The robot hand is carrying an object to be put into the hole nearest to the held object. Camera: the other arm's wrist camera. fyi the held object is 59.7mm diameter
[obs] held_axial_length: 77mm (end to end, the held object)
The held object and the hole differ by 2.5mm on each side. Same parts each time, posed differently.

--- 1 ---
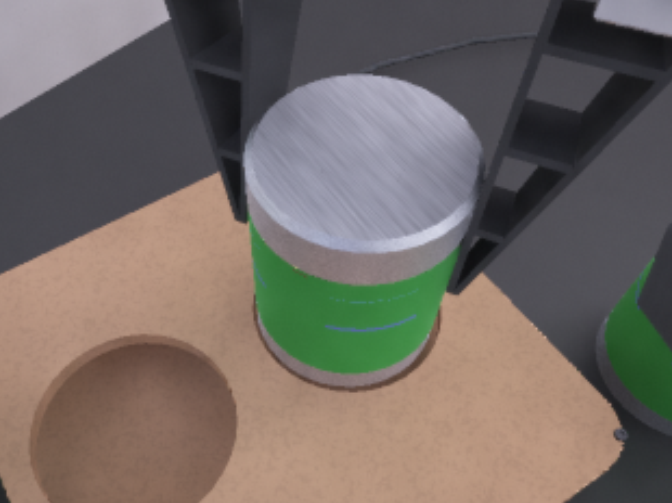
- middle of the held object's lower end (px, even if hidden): (343, 309)
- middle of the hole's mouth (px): (346, 305)
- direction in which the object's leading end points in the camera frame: [0.02, 0.54, 0.84]

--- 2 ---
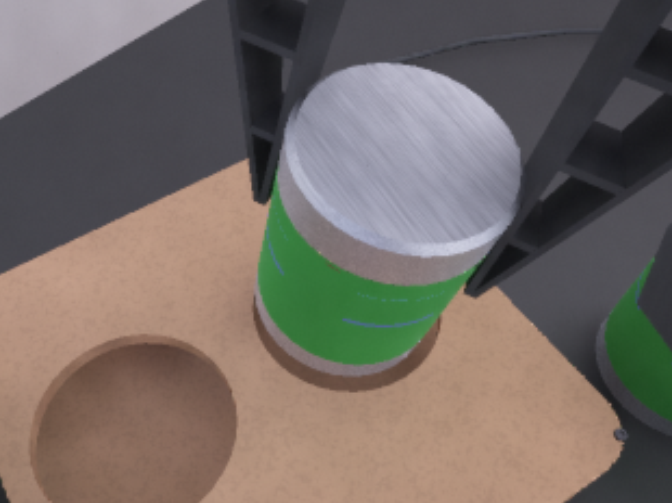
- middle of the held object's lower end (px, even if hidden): (341, 295)
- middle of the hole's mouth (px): (346, 305)
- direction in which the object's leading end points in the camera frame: [-0.12, 0.48, 0.87]

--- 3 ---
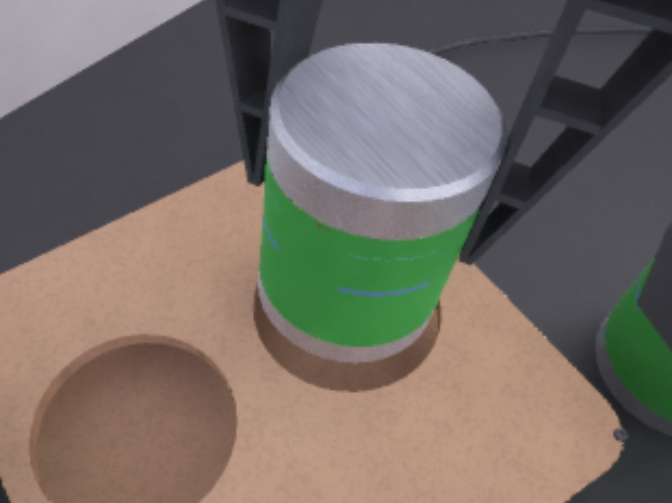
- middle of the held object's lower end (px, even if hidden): (345, 289)
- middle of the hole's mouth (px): (346, 305)
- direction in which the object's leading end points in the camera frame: [-0.06, 0.59, 0.80]

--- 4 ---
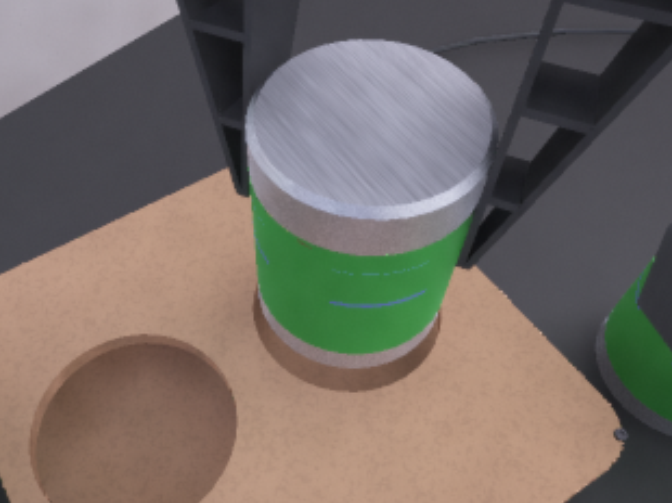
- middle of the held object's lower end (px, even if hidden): (348, 289)
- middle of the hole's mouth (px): (346, 305)
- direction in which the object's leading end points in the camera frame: [0.03, 0.54, 0.84]

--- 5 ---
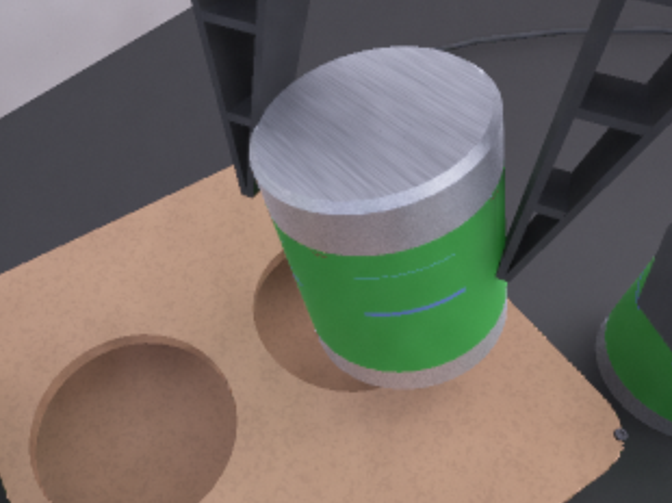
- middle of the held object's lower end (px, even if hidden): (408, 310)
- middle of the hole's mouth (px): (346, 305)
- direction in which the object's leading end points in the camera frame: [0.27, 0.62, 0.74]

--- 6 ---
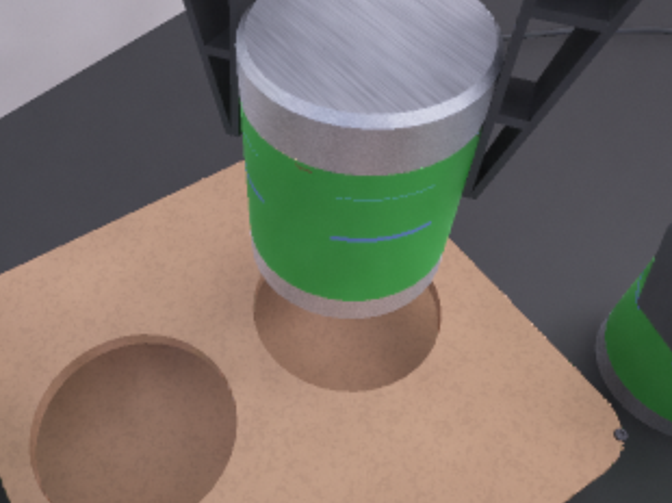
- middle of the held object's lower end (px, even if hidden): (345, 241)
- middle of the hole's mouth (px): (346, 305)
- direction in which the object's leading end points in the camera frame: [0.02, 0.56, 0.83]

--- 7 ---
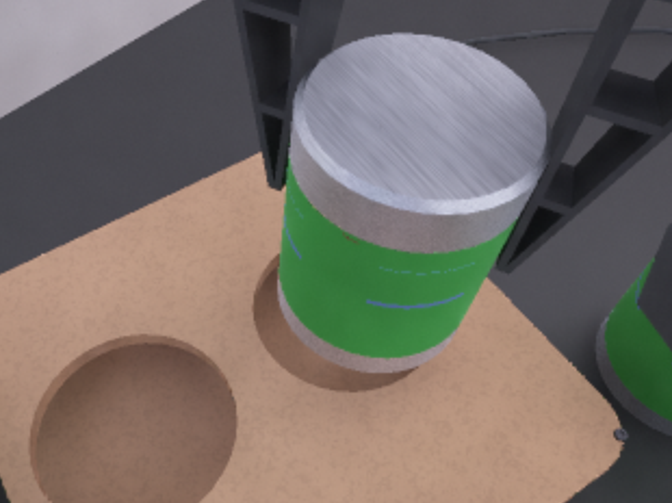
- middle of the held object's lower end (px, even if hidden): (368, 293)
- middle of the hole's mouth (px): (346, 305)
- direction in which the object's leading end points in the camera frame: [-0.04, 0.56, 0.83]

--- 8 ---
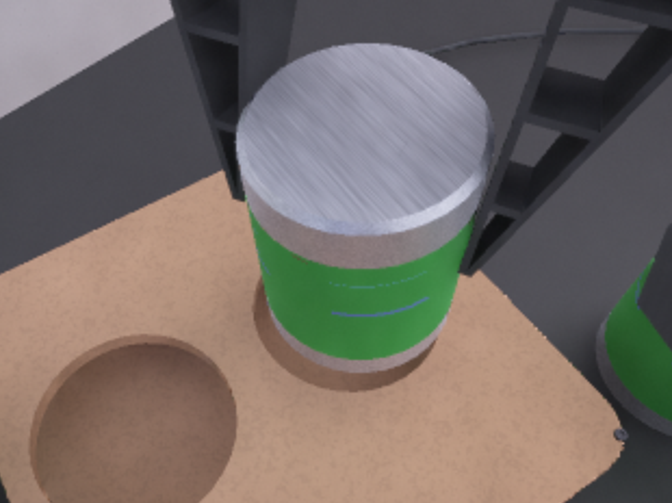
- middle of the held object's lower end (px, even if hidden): (357, 291)
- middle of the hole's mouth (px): (346, 305)
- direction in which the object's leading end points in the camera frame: [0.09, 0.51, 0.85]
